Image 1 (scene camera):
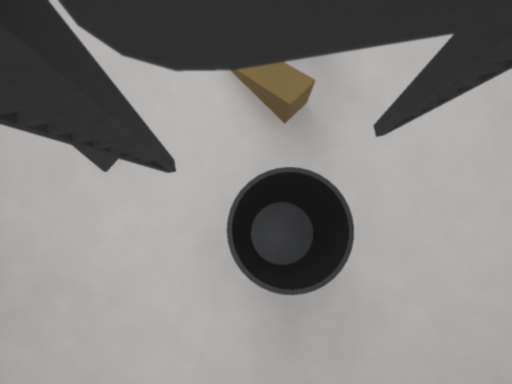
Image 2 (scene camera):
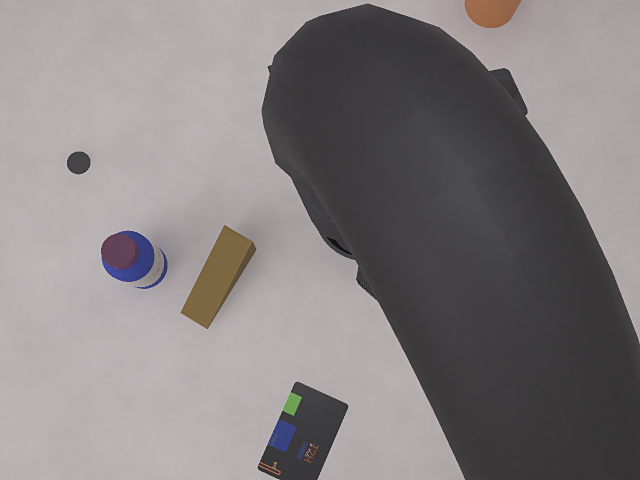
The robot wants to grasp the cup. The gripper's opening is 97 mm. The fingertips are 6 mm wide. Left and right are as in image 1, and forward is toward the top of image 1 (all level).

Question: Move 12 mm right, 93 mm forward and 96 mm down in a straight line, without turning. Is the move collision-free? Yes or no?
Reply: Yes
